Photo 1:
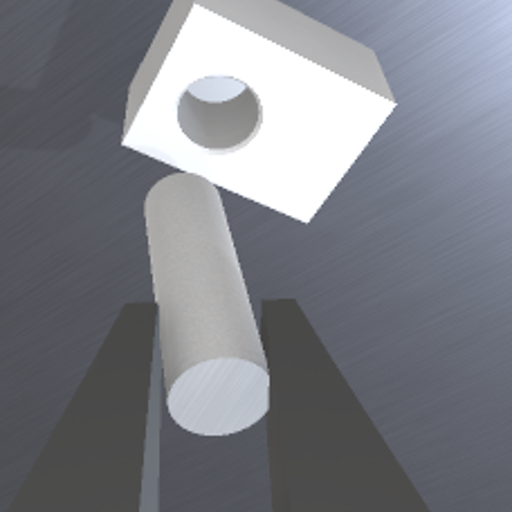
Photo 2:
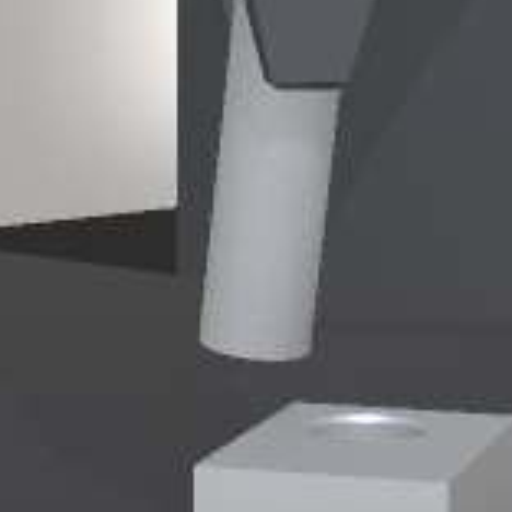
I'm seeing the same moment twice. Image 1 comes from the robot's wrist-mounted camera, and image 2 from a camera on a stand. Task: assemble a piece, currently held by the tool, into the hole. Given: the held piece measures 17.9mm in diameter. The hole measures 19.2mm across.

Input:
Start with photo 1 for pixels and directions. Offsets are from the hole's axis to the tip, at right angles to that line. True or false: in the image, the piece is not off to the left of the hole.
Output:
False
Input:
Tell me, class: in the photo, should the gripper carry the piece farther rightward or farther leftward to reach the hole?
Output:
It should carry it farther rightward.
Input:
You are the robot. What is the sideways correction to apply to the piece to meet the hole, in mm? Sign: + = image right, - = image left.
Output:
+8.5 mm
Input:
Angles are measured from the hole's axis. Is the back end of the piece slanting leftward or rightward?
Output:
It slants rightward.
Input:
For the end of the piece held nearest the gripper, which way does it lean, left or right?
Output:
right
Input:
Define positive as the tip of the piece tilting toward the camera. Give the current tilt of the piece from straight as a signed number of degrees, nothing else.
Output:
-5
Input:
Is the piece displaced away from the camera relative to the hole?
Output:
Yes
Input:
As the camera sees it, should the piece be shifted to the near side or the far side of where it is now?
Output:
the near side
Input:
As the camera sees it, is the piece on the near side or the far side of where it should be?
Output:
the far side
